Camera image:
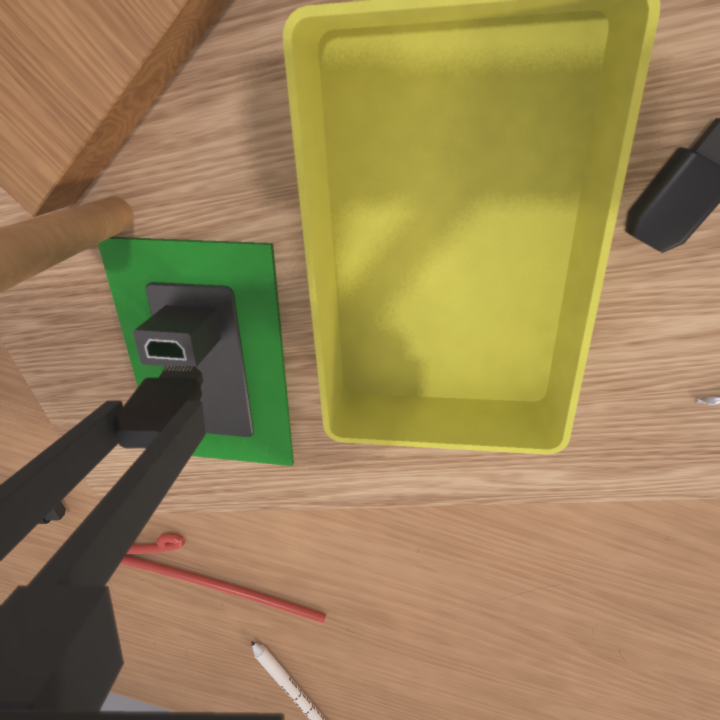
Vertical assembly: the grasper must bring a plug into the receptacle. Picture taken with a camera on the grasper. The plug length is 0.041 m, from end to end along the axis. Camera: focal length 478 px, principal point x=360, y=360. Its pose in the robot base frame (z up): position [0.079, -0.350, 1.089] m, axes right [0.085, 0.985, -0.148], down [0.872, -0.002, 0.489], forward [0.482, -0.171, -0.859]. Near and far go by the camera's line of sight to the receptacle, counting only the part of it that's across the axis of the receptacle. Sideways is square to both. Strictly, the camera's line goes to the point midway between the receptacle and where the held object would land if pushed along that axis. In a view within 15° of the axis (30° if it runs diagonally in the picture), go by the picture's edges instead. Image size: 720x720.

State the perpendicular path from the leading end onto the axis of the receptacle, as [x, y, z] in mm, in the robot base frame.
[-5.7, -11.1, 0.0]

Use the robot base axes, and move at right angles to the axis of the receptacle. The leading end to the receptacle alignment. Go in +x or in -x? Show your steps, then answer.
Move right ≈ -11.4 mm, along [0.78, 0.63, 0.00]
Move away from the camera ≈ 5.0 mm, along [0.63, -0.78, 0.00]
x: -11.4 × 0.78 + 5.0 × 0.63 = -5.7 mm
=> -x

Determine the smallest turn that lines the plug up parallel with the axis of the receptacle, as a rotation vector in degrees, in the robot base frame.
[8, -1, 0]

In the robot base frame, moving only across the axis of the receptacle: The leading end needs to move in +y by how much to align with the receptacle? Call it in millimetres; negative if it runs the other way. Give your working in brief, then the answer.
Move right ≈ -11.4 mm, along [0.78, 0.63, 0.00]
Move away from the camera ≈ 5.0 mm, along [0.63, -0.78, 0.00]
y: -11.4 × 0.63 + 5.0 × -0.78 = -11.1 mm
=> -11.1

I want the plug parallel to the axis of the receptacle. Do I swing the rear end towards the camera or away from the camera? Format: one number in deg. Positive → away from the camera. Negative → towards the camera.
6

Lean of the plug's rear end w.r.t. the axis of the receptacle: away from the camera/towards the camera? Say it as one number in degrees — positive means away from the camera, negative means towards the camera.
-6
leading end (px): x=182, y=373
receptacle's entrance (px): x=164, y=349
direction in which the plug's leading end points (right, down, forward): [0.01, -0.49, 0.87]
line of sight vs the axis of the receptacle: 41°
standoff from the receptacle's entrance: 9.5 mm
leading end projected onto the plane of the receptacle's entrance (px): x=193, y=361
